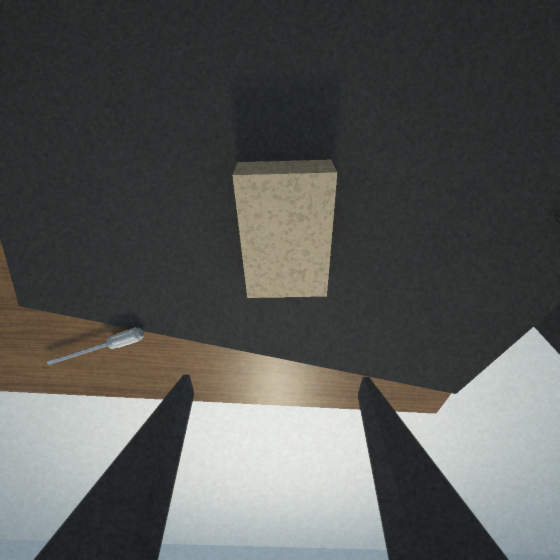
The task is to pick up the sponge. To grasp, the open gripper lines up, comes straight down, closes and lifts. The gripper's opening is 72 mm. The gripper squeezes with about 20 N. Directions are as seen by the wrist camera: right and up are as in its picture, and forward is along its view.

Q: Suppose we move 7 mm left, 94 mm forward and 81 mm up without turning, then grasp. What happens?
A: A finger hits the sponge on the way in.

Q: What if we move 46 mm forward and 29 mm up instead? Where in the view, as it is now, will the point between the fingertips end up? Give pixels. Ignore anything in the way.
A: [277, 307]

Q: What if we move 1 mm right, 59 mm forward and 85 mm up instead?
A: [279, 215]

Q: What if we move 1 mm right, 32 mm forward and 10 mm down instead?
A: [279, 383]

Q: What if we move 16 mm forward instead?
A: [276, 372]
